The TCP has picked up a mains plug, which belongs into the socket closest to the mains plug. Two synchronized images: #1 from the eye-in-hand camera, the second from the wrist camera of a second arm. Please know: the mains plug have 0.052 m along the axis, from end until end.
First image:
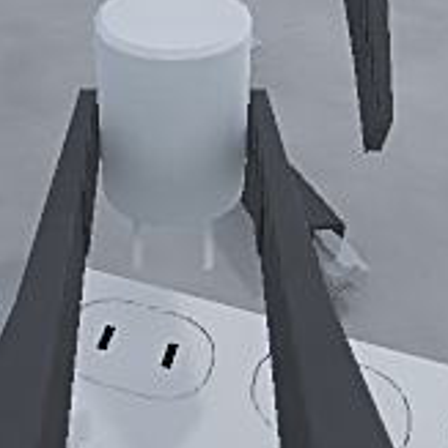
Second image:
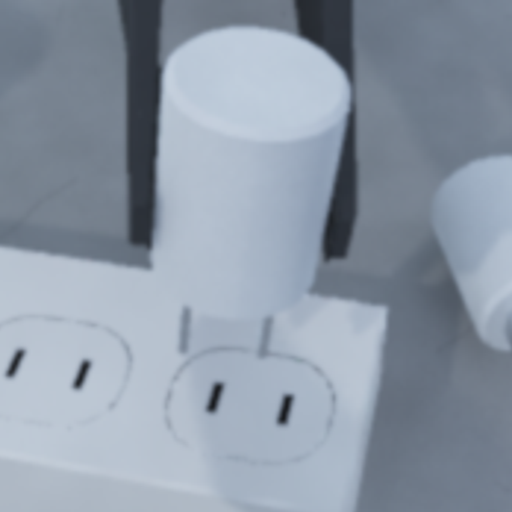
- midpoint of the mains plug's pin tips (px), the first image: (173, 258)
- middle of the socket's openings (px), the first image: (137, 346)
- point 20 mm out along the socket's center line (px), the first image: (151, 264)
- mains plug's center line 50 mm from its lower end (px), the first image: (173, 22)
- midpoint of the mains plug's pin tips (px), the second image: (222, 343)
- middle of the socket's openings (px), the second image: (250, 403)
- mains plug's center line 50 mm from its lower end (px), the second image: (257, 85)
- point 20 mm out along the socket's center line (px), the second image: (247, 332)
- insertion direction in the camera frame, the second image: [0.02, 0.65, 0.76]
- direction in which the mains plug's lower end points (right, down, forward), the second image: [-0.12, 0.71, 0.70]
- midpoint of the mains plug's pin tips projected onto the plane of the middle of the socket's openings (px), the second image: (227, 414)
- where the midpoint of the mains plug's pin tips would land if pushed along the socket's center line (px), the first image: (158, 340)
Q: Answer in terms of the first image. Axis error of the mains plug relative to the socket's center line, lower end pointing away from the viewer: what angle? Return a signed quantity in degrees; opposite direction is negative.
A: 5
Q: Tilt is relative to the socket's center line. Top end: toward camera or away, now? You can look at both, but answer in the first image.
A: toward
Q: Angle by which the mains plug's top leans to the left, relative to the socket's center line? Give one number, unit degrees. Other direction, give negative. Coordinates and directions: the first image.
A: 7
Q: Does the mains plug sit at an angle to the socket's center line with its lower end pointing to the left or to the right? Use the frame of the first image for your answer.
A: right
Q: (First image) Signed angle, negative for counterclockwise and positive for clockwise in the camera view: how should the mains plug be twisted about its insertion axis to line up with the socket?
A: 14°
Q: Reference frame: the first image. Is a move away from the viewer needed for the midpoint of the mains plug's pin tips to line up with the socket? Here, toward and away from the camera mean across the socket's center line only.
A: no
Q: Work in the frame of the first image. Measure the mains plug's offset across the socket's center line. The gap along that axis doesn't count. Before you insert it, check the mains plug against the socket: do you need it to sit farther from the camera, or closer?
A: Closer
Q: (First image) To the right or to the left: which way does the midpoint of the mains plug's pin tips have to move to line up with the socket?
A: left
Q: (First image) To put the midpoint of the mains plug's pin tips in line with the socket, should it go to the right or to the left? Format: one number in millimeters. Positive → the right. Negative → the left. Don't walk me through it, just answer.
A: -4
